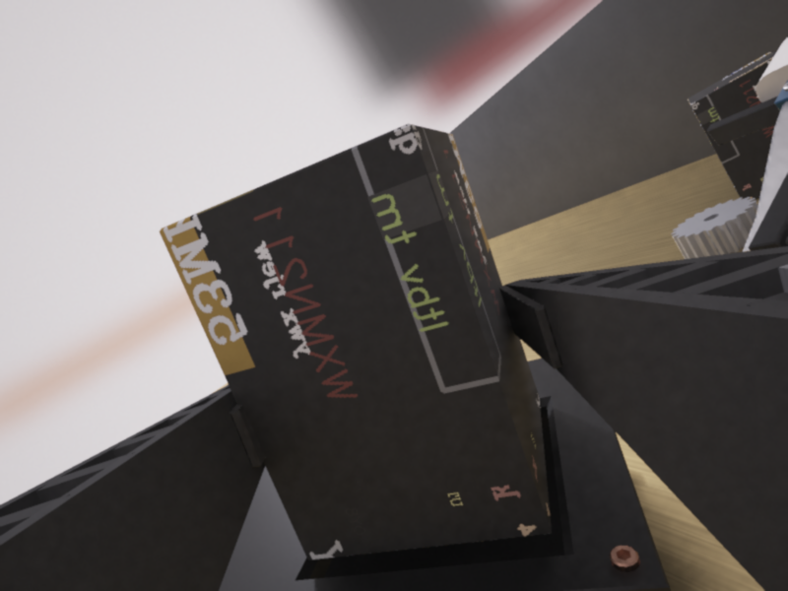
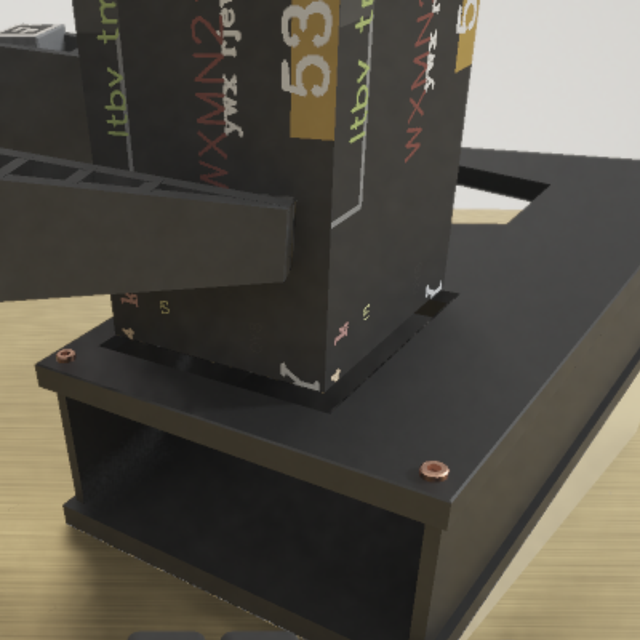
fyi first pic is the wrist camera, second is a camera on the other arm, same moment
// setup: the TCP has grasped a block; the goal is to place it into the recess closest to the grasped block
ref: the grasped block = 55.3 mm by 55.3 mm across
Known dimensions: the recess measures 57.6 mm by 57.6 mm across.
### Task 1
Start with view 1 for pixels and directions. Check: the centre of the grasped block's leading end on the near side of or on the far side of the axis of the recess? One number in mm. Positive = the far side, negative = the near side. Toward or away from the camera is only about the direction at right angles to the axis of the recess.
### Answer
0
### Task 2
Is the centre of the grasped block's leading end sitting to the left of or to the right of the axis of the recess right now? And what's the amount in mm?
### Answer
0 mm
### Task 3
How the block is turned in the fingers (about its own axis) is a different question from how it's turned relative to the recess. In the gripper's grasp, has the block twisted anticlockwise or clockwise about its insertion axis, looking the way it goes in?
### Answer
Clockwise
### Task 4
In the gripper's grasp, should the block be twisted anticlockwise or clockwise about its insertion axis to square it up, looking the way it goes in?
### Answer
Anticlockwise
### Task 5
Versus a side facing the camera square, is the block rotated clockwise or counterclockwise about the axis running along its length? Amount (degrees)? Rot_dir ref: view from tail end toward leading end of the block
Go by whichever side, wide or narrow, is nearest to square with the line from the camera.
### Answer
clockwise, 21°
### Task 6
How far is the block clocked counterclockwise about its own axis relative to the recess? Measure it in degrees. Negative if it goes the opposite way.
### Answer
0
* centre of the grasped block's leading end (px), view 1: (439, 468)
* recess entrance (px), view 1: (441, 474)
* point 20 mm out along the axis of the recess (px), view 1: (416, 408)
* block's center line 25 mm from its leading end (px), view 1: (407, 385)
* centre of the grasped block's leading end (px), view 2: (278, 312)
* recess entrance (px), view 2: (278, 320)
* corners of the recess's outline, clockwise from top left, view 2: (109, 344), (243, 258), (448, 295), (326, 406)
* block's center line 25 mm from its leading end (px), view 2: (278, 207)
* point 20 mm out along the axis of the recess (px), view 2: (278, 238)
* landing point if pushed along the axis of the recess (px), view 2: (278, 319)
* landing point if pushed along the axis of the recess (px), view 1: (441, 474)
